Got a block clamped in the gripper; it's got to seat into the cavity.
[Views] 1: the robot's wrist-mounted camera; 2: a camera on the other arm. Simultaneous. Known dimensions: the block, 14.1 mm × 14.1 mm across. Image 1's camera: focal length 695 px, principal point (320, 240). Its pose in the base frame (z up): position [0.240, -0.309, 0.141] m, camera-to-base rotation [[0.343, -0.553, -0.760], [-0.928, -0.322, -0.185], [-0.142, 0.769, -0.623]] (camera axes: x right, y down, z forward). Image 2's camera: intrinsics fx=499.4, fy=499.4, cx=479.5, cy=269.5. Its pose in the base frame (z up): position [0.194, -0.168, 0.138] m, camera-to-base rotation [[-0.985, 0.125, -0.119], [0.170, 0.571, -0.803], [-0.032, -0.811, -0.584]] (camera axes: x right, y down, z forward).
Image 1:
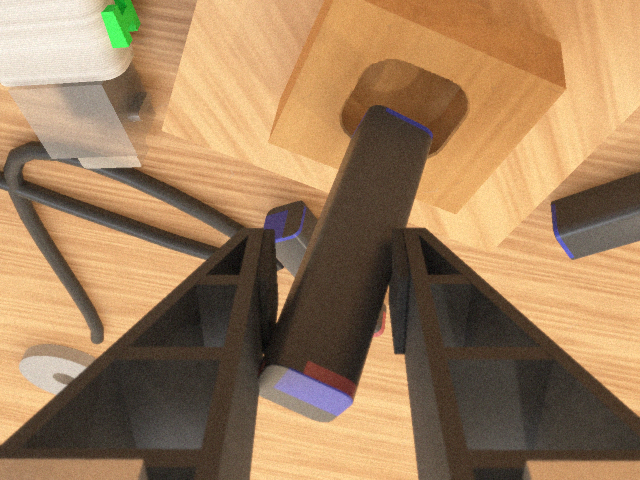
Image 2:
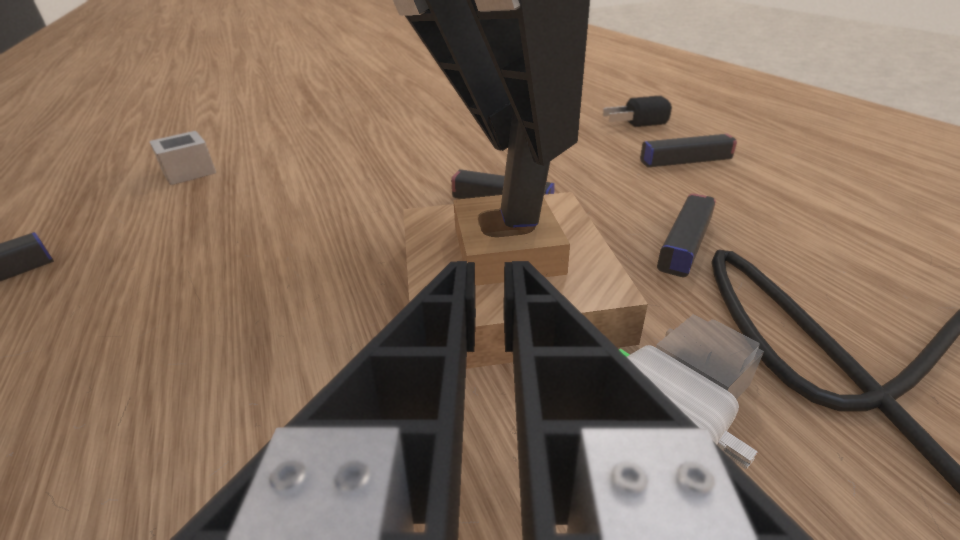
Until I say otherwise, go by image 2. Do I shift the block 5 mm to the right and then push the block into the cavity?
Not yet. That move goes the wrong way. Tilt the block's back end 6° to the left and 7° further from the camera, pivoting on its leading end. Move the block 5 mm to the left. Then guide it straight in.

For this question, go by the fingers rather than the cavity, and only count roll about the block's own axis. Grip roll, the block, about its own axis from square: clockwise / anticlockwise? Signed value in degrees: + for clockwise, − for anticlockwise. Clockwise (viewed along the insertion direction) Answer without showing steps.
21
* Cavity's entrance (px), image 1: (403, 113)
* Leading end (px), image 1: (391, 138)
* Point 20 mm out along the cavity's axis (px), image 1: (395, 187)
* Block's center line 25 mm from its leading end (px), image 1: (358, 232)
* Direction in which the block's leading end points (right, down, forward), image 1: [0.30, -0.76, 0.58]
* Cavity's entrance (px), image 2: (505, 221)
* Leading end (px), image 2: (519, 216)
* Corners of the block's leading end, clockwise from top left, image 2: (499, 207), (531, 205), (540, 226), (505, 228)
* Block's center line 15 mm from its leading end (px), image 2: (524, 185)
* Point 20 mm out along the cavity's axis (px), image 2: (505, 176)
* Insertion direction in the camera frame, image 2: [0.03, 0.81, 0.58]
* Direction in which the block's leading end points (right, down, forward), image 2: [-0.07, 0.73, 0.68]
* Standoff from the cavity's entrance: 2 mm
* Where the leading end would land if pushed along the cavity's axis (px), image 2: (519, 219)
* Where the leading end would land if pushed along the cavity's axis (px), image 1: (391, 133)

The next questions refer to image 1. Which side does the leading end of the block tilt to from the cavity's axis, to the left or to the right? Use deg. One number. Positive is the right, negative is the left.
9

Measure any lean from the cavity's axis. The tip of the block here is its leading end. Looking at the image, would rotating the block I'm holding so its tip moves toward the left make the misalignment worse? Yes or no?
No

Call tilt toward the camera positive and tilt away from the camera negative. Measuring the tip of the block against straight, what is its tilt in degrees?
+2°

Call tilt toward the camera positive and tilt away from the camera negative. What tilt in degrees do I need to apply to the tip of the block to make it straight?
-2°
